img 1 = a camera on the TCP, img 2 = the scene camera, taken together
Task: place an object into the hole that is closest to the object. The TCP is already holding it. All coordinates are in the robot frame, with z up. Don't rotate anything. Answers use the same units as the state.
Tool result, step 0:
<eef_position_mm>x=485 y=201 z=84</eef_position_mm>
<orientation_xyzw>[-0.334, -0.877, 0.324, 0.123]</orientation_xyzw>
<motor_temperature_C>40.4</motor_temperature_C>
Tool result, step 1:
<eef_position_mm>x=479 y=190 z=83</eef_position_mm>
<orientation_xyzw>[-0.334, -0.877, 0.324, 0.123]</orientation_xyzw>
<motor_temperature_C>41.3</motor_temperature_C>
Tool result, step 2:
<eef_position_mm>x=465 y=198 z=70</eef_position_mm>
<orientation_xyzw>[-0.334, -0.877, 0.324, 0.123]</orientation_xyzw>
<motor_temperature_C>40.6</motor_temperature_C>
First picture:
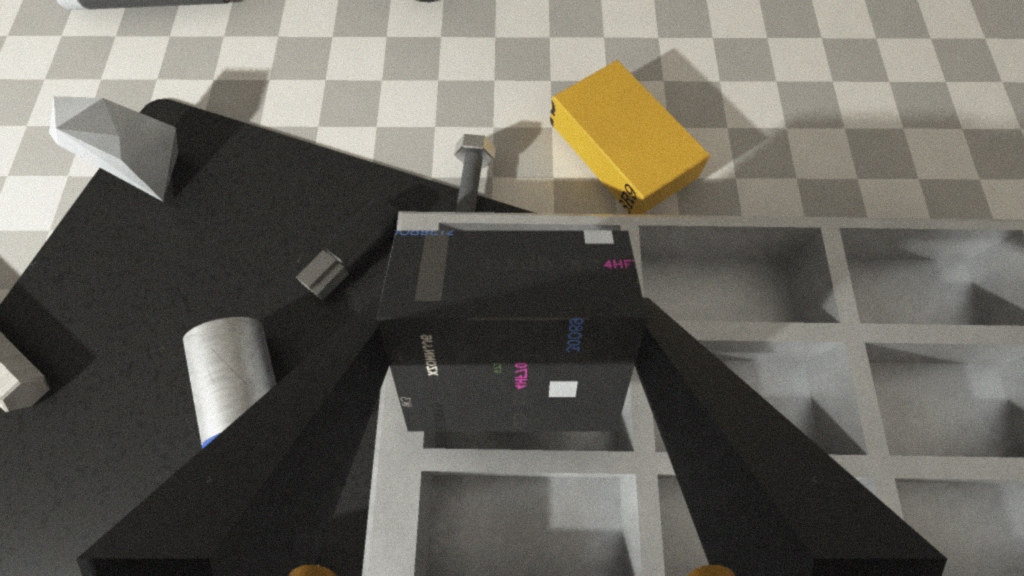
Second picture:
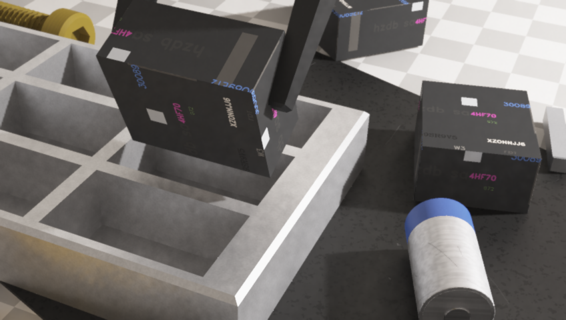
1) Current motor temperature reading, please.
40.6 C

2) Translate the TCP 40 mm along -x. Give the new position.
x=425 y=198 z=70

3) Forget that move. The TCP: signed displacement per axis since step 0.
x=-20 y=-3 z=-14
